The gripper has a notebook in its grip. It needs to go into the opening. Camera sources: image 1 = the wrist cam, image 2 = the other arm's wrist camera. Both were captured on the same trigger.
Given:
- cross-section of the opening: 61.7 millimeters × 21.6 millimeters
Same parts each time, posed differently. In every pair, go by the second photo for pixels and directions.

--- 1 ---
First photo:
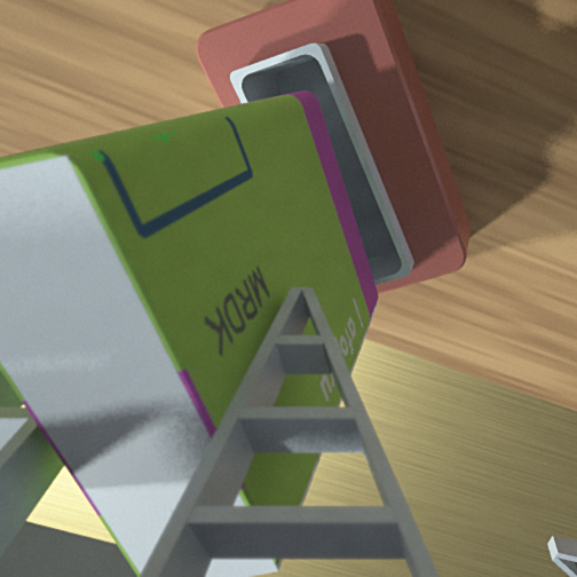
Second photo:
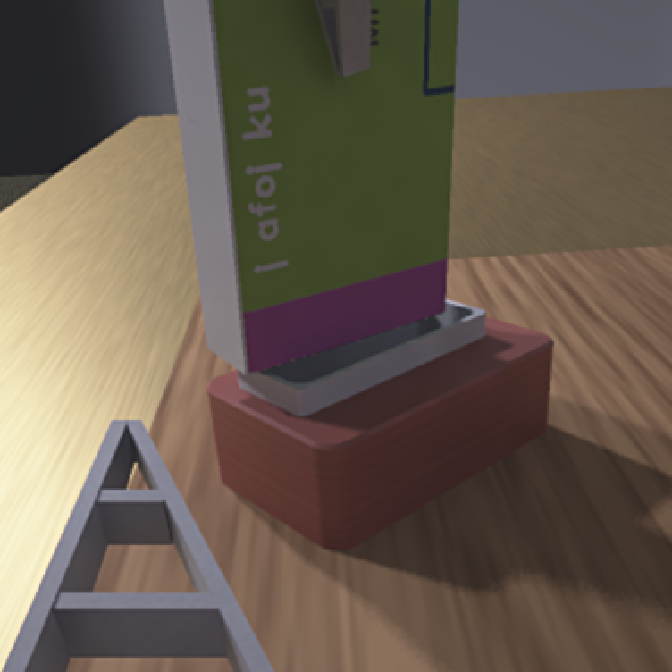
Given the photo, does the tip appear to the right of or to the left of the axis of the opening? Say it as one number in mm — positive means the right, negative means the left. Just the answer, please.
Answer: -8.7
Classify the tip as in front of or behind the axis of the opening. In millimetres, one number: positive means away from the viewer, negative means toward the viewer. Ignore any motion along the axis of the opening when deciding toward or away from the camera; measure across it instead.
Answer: 0.4
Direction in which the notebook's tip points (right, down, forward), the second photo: [0.02, 0.86, 0.51]
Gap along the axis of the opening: 2.1 mm

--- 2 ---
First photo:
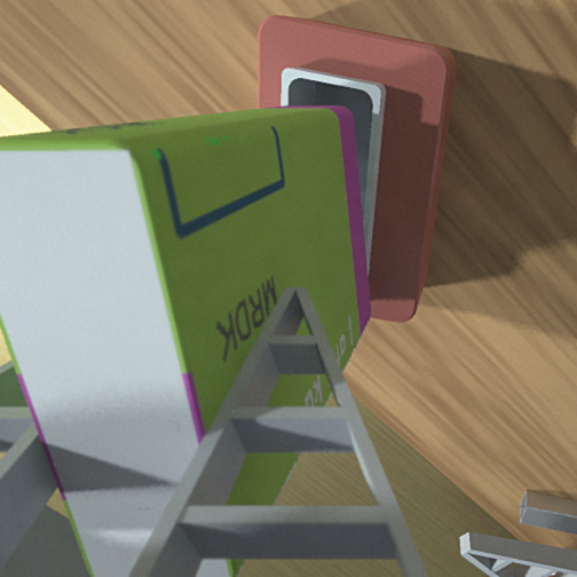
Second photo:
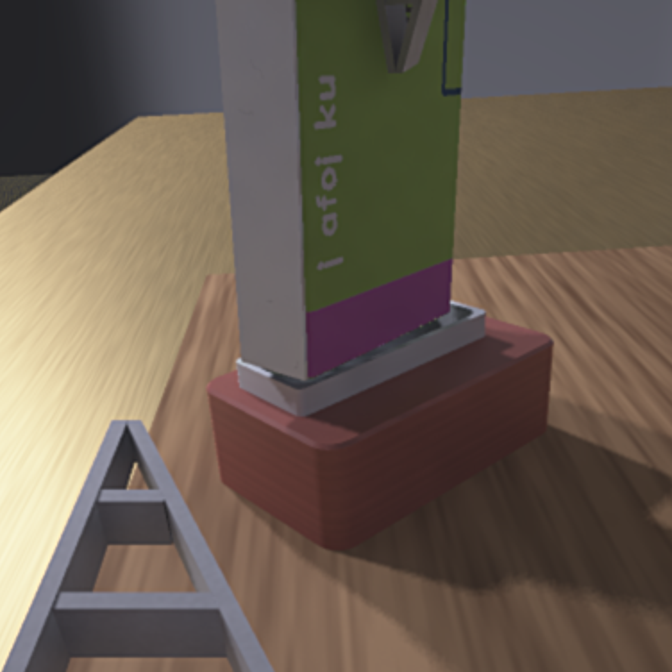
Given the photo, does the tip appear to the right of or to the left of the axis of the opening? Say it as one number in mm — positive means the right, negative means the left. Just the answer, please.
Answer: -3.1
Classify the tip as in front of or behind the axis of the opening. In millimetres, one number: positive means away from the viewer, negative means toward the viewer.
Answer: -4.3
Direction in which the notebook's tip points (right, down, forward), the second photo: [0.00, 0.90, 0.44]
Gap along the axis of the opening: 2.1 mm
